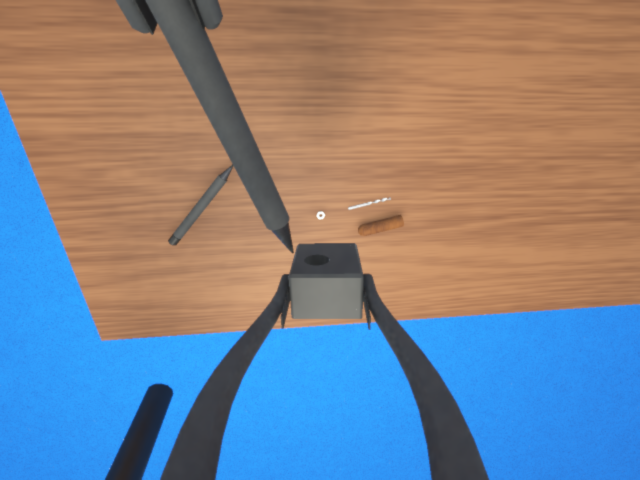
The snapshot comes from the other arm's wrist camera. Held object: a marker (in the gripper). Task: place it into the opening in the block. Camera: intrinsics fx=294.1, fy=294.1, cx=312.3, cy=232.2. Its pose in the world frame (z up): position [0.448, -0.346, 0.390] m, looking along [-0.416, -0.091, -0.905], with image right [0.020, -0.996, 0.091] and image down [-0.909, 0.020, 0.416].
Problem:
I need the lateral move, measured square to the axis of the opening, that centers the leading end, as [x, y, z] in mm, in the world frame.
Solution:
[0.9, -13.0, 3.1]
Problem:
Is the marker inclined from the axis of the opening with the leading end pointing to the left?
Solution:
no
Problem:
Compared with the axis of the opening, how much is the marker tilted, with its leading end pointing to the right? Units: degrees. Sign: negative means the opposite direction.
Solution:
16
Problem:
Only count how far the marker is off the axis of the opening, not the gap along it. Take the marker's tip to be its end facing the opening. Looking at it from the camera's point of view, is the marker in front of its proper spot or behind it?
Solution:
behind
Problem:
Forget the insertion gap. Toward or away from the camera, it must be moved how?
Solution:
Toward the camera
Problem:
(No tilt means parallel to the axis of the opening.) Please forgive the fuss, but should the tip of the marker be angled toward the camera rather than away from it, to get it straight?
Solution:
Yes
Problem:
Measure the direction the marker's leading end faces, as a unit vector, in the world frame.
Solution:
[-0.91, -0.33, -0.24]
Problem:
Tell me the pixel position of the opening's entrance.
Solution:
(316, 259)
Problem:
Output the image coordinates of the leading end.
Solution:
(292, 252)
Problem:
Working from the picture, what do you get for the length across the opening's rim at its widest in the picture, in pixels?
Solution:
25
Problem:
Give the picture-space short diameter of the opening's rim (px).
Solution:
11
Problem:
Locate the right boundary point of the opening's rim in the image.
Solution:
(329, 259)
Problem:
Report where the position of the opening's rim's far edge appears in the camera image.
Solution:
(316, 254)
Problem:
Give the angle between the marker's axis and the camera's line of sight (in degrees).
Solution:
49
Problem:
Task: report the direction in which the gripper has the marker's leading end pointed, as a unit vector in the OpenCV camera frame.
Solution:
[0.29, 0.72, 0.63]
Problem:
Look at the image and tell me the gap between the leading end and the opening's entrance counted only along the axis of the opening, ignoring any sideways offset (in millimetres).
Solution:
4.0
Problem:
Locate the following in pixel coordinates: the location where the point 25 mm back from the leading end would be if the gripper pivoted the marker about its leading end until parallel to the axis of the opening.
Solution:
(290, 209)
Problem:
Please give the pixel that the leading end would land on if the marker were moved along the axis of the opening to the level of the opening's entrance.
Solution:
(293, 259)
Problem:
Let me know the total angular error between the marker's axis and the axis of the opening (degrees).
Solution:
26
